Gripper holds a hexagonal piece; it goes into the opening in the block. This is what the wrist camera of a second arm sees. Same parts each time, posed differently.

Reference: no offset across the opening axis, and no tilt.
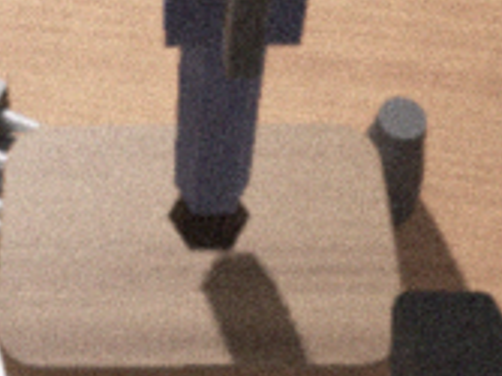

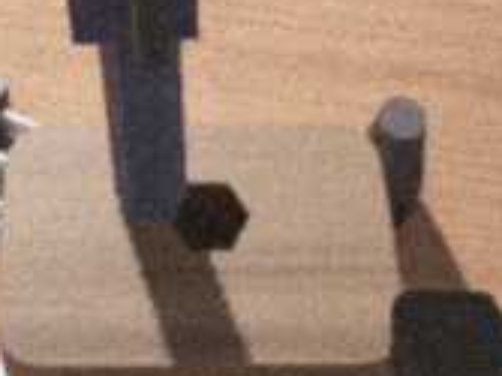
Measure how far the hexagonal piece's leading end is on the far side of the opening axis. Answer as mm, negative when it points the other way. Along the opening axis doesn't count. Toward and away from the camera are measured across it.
2.4
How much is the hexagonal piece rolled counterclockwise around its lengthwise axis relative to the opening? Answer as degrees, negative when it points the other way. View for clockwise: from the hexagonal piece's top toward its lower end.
0
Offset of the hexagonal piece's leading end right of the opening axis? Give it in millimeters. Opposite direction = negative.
-10.3
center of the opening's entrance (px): (208, 215)
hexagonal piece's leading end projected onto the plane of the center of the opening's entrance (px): (151, 198)
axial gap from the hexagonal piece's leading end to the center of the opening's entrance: 1.1 mm

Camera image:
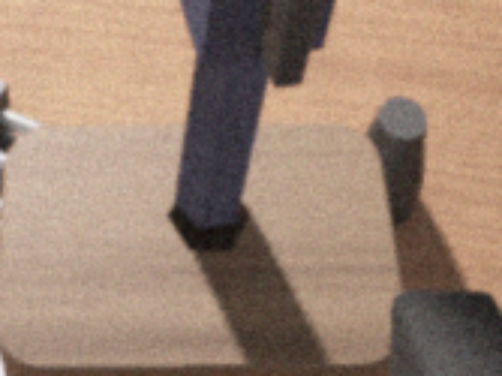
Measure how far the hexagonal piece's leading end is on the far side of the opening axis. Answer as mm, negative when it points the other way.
2.4
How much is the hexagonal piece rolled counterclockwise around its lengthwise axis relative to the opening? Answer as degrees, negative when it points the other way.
12
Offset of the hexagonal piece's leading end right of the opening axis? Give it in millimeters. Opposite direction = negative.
-0.2
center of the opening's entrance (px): (208, 215)
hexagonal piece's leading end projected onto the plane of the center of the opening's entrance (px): (208, 202)
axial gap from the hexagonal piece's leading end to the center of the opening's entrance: 2.0 mm

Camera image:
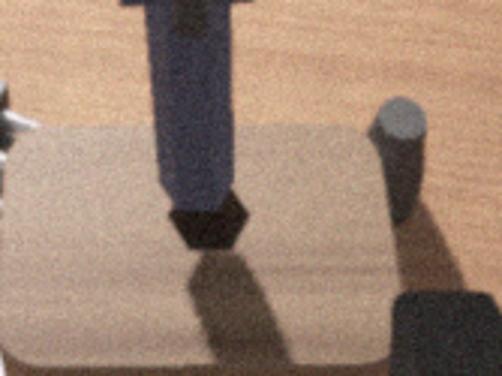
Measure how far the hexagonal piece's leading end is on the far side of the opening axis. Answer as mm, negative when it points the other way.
-0.4
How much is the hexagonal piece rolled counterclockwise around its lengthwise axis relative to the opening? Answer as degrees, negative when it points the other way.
-1
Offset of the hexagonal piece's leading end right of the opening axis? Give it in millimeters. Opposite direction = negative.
-2.5
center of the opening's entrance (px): (208, 215)
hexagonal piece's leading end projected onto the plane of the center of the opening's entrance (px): (194, 216)
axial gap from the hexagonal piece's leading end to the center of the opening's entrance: 11.8 mm

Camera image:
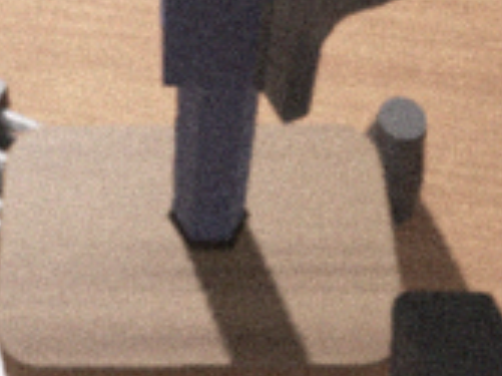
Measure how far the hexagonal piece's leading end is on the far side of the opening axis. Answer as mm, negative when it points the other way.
0.1
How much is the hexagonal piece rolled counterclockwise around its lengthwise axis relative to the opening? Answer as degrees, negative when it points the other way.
0
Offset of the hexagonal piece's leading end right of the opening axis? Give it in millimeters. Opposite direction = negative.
-0.1
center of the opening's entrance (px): (208, 215)
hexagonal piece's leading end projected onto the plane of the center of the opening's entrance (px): (207, 214)
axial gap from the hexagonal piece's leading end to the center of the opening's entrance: 1.7 mm

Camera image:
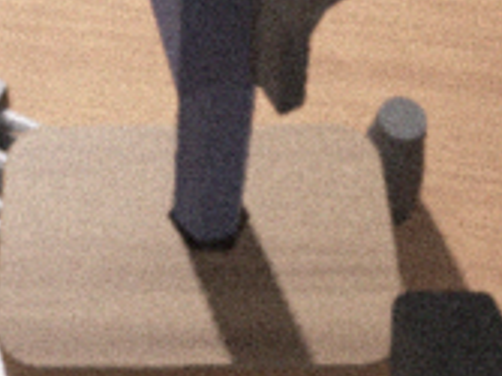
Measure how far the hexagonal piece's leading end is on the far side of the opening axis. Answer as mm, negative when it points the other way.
0.8
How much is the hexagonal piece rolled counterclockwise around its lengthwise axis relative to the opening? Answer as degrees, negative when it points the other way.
12
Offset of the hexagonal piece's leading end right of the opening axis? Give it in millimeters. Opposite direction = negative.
-0.2
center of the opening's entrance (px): (208, 215)
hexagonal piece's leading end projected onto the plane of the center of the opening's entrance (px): (207, 211)
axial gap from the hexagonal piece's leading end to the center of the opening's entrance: 0.4 mm

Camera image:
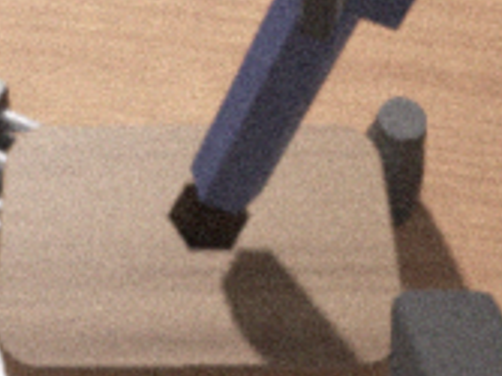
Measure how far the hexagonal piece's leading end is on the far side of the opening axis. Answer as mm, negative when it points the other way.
0.4
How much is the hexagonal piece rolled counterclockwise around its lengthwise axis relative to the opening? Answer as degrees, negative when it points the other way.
-15
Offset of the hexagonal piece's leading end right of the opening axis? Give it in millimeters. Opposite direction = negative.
2.1
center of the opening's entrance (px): (208, 215)
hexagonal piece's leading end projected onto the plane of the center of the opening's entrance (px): (220, 215)
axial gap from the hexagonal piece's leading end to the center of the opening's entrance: 11.7 mm

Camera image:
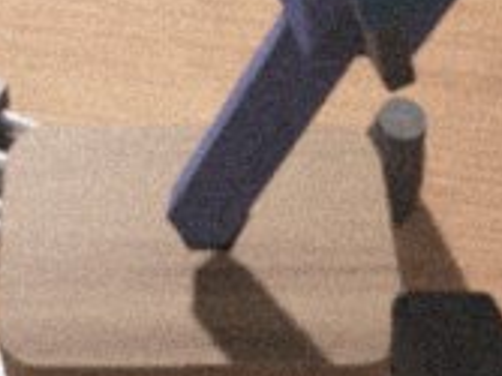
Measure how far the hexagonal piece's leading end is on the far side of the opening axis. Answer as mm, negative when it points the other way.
-4.6
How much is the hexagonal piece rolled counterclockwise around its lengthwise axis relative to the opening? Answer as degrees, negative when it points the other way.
16
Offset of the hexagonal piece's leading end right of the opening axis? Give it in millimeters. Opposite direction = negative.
-1.8
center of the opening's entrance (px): (208, 215)
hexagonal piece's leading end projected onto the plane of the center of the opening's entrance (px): (196, 238)
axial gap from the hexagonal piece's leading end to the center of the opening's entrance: 8.3 mm
